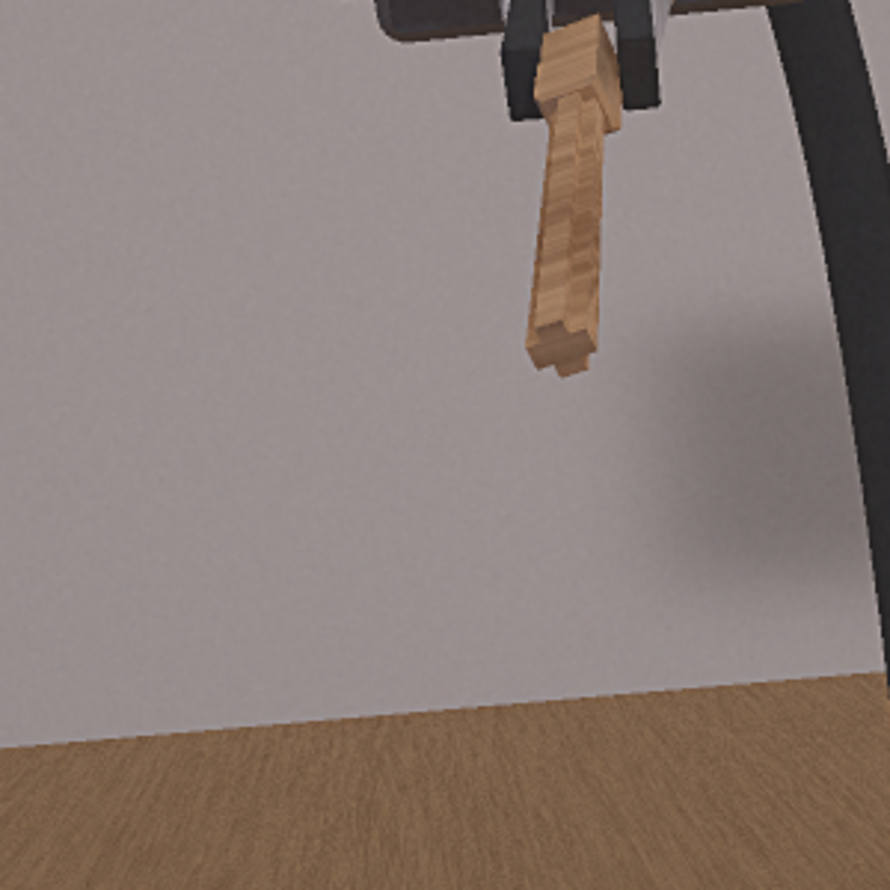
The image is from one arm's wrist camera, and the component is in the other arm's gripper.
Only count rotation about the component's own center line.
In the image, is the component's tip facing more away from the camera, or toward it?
toward
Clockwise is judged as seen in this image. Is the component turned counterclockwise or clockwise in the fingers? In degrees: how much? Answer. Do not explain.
counterclockwise, 17 degrees
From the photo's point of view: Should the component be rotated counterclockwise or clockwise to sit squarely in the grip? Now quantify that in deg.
clockwise, 17 degrees
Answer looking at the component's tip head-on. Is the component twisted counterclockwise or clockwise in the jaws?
counterclockwise
